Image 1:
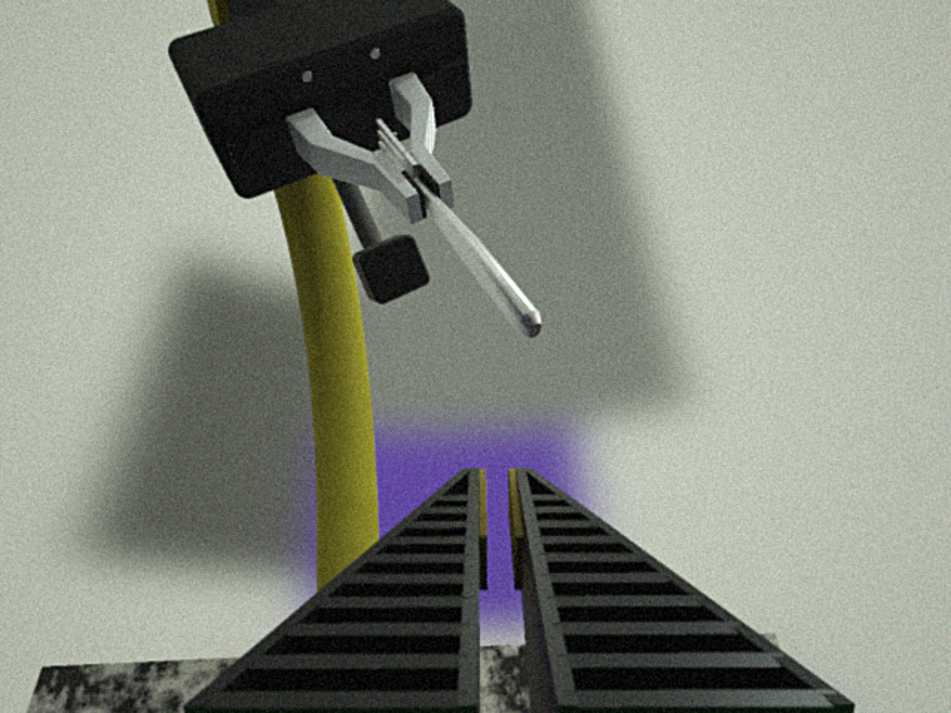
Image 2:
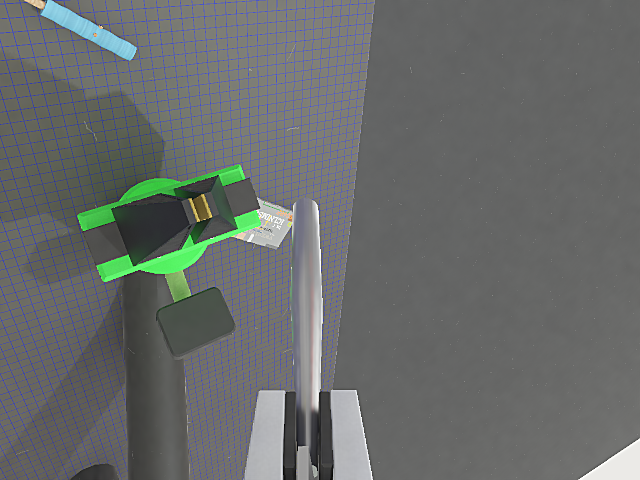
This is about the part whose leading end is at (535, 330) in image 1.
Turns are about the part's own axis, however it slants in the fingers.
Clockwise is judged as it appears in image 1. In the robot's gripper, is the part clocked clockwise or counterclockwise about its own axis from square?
Clockwise
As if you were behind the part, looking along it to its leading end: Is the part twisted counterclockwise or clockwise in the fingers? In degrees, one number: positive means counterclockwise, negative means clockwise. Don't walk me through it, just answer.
6
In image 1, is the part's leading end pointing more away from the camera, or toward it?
Toward
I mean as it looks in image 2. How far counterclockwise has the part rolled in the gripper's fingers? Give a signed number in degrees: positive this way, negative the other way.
6
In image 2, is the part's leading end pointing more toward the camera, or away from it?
Away
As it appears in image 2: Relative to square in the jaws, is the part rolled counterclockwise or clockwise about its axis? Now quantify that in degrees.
6° counterclockwise
